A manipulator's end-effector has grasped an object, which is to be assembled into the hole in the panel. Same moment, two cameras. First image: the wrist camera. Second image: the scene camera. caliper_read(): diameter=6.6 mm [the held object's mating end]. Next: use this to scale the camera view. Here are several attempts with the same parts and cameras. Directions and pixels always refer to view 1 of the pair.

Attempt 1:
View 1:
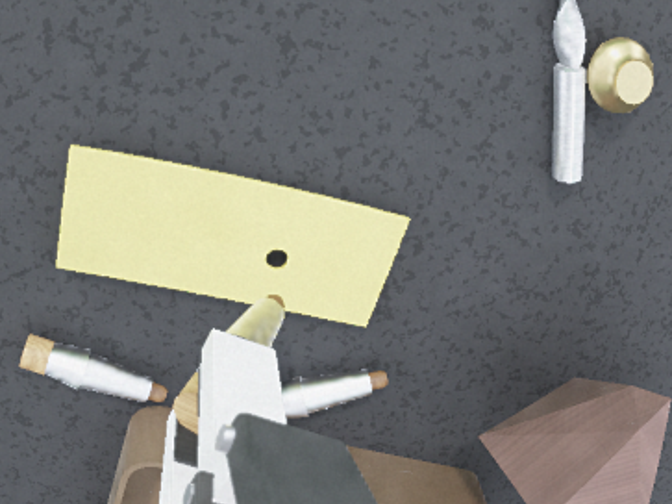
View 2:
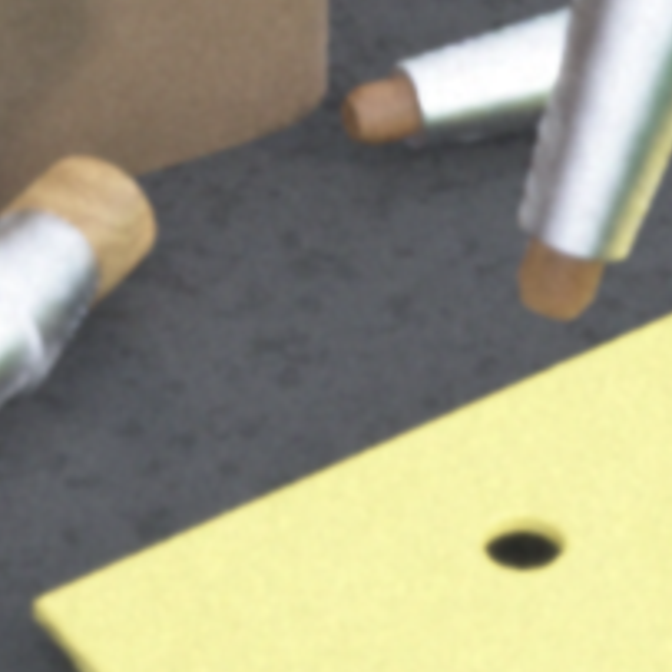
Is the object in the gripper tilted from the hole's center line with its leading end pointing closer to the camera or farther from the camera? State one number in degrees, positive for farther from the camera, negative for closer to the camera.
5

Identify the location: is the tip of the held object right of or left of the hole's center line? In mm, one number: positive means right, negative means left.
-2

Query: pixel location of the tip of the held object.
(276, 301)

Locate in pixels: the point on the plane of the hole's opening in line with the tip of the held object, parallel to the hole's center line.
(270, 261)

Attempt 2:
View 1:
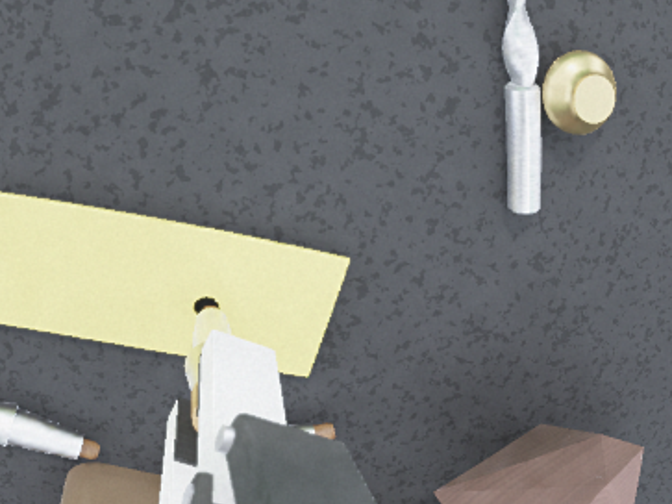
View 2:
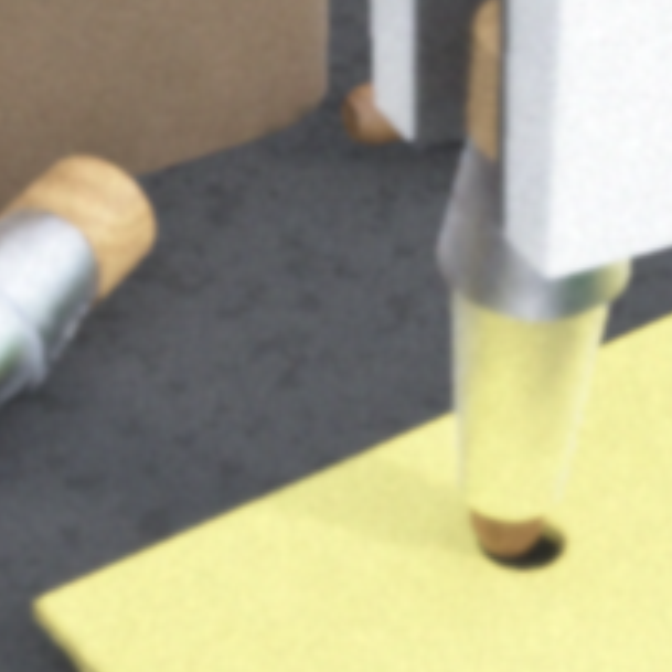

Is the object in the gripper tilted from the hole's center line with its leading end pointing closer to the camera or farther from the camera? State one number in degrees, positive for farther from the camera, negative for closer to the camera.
3

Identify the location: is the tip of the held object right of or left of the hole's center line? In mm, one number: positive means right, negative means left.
1

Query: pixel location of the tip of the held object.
(210, 312)

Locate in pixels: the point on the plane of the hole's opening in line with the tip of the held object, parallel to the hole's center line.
(210, 311)
